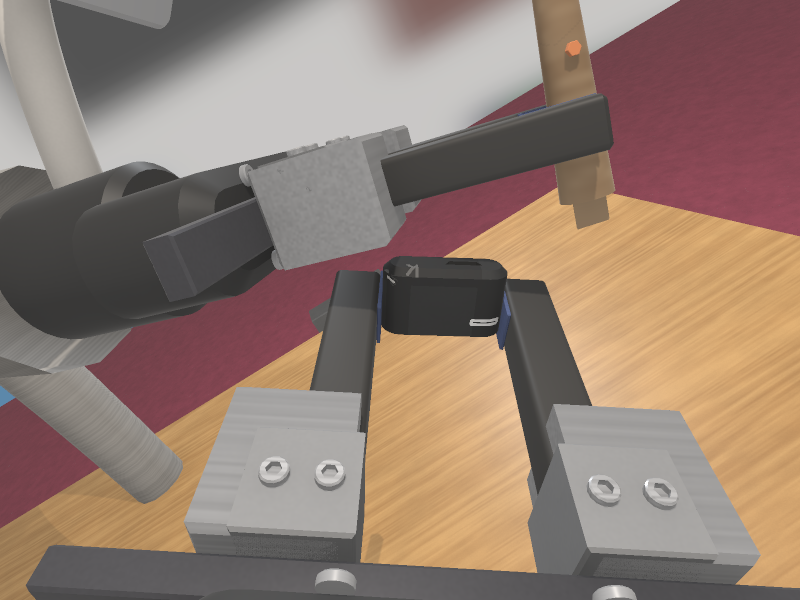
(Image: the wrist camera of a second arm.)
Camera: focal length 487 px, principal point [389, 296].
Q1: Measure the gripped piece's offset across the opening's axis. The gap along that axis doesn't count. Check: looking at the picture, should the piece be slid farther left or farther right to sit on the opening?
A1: Farther left
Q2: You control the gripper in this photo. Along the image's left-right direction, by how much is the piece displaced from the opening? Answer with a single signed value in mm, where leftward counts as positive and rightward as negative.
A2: -27 mm
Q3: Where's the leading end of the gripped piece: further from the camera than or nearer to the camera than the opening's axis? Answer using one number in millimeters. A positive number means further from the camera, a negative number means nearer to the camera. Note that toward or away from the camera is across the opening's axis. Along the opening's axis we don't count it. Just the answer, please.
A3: 18
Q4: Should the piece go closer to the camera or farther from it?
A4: Closer
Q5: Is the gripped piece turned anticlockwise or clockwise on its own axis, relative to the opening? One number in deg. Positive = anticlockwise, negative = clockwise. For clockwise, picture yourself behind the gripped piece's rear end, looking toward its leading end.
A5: 8
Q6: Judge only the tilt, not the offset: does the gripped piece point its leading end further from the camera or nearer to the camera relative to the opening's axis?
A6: nearer
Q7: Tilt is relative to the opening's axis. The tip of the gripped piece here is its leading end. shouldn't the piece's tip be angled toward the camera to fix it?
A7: no
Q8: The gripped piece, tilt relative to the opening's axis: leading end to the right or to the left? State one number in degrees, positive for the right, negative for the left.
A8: 21
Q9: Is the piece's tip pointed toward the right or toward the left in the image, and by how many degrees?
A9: Toward the right, 21°
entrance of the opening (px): [463, 263]
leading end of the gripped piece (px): [591, 224]
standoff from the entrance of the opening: 8 mm
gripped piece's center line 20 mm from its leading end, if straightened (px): [612, 138]
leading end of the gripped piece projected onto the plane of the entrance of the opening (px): [584, 253]
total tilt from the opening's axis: 21°
